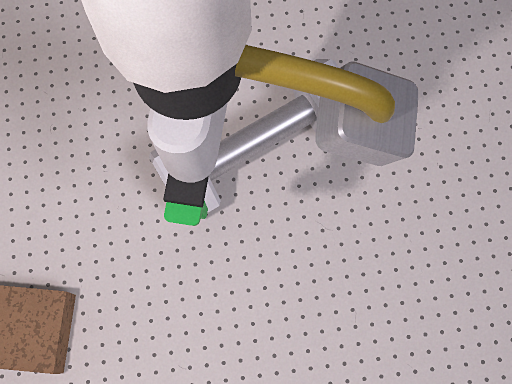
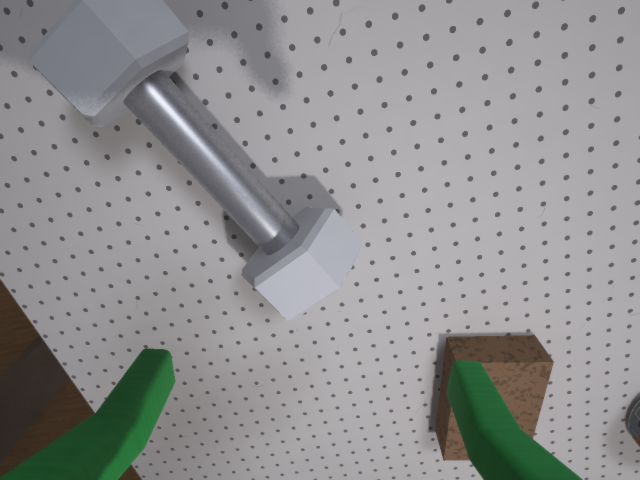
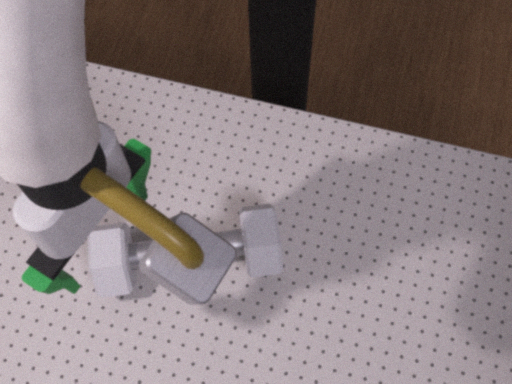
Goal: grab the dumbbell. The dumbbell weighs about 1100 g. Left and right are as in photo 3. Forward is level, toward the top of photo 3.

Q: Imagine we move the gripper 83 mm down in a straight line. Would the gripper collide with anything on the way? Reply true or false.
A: false
